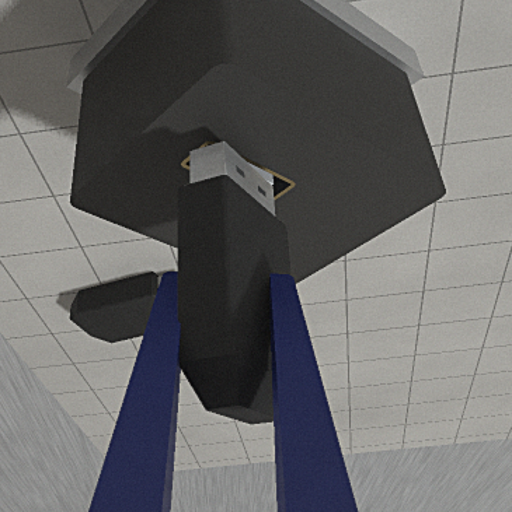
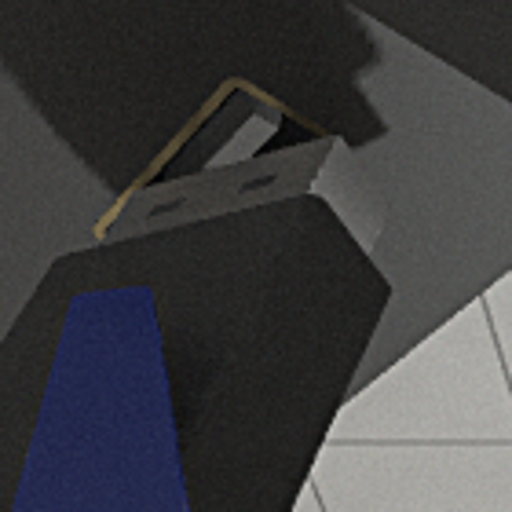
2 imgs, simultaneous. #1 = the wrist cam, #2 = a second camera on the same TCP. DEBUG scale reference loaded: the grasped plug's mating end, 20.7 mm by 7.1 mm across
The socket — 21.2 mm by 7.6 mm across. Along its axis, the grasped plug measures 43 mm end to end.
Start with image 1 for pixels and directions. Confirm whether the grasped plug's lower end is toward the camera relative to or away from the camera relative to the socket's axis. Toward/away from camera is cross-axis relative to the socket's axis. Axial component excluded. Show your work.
Image 1: tip at (233, 168), socket at (239, 174)
Image 2: tip at (257, 196), socket at (207, 187)
Let g be the gap along the axis, d the offset away from image 1's camera, and s the offset to the right in image 1
s ≈ -1.1 mm
In image 1 it looks -1.2 mm out along the axis: 0.79 g + 0.61 d = -1.2
In image 2 it looks 3.7 mm across the axis (right is positive): -0.9 d + 0.43 s = 3.7
Solving: g = 2.1 mm, d = -4.6 mm
=> Toward
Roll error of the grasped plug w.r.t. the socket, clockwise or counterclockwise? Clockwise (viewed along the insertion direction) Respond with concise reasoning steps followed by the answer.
Across its tip, its midline runs from (216, 173) to (250, 164)
Matched to the socket, that would run from (220, 175) to (245, 161)
So it's rolled about 22° clockwise
=> Clockwise
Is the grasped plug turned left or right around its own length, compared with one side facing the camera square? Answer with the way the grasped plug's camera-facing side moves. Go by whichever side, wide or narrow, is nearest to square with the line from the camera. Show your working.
Across its tip, its midline runs from (216, 173) to (250, 164)
Square to the camera, that would run from (214, 169) to (252, 167)
So it's rolled about 26° left
=> Left
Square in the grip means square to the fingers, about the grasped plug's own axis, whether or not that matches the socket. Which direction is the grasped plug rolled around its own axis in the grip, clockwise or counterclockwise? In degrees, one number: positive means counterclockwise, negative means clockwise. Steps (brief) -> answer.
Across its tip, its midline runs from (216, 173) to (250, 164)
Square in the fingers, that would run from (214, 169) to (252, 168)
So it's rolled about 28° counterclockwise
=> 28
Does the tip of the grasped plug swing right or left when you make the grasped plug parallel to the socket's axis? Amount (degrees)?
2° left
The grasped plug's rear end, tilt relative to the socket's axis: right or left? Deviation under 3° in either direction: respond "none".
none
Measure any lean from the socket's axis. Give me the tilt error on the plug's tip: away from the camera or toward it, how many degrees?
Toward the camera, 10°
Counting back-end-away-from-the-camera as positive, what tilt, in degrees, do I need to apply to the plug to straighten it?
-10 degrees
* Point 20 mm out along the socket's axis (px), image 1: (247, 264)
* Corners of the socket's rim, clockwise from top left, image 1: (184, 164), (209, 143), (291, 184), (266, 202)
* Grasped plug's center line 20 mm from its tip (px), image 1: (238, 270)
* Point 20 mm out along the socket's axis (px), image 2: (143, 392)
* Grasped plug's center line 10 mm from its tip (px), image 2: (204, 292)
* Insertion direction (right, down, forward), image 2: [0.27, -0.62, 0.74]
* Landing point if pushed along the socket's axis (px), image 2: (263, 176)
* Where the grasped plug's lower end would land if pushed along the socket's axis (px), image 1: (232, 159)
